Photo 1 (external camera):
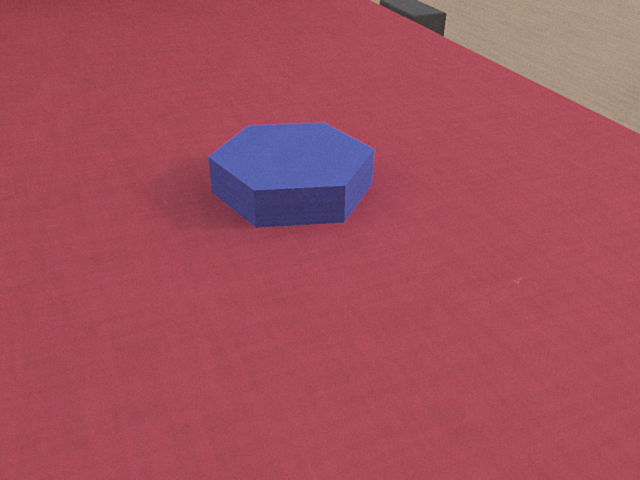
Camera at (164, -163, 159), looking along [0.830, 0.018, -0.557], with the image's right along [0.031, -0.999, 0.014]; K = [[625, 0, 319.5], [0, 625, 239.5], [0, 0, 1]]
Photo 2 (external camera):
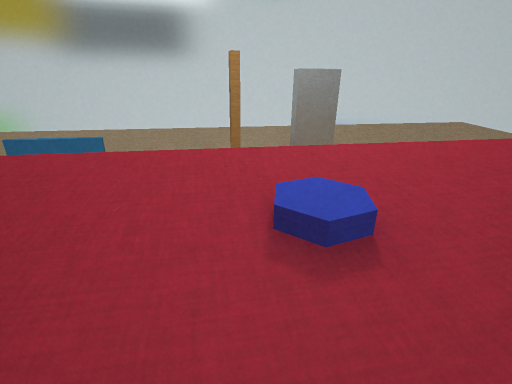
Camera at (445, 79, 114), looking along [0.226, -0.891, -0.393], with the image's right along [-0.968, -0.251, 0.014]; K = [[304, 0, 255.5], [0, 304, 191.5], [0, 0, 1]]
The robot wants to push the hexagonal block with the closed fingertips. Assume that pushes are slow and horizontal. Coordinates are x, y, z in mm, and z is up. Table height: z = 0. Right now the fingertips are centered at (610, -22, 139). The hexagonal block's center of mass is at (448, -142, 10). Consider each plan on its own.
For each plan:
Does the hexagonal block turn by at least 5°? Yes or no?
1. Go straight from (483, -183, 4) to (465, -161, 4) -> No
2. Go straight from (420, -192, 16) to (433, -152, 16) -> Yes
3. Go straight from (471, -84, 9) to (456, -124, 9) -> No
